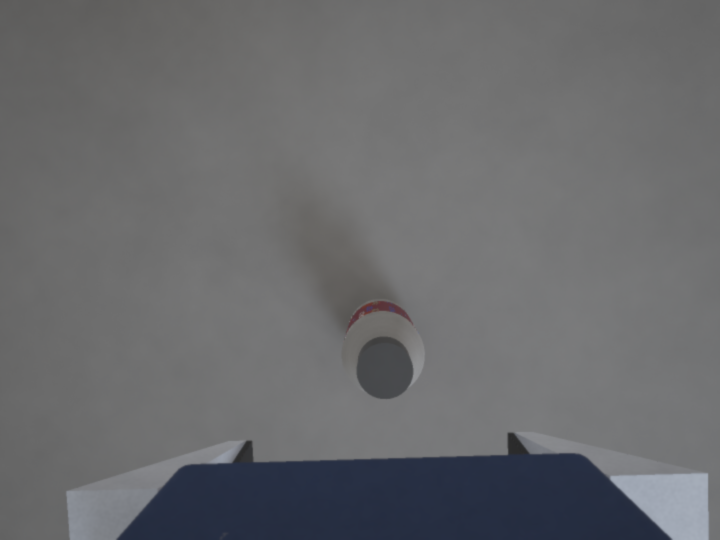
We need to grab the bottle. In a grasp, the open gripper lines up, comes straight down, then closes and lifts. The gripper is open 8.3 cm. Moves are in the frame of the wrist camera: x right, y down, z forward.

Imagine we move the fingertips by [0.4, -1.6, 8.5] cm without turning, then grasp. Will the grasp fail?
No.

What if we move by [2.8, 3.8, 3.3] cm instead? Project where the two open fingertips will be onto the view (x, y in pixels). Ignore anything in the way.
[341, 512] and [549, 507]

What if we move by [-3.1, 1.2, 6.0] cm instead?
[218, 423] and [395, 418]

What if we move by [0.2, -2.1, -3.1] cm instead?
[230, 422] and [553, 412]
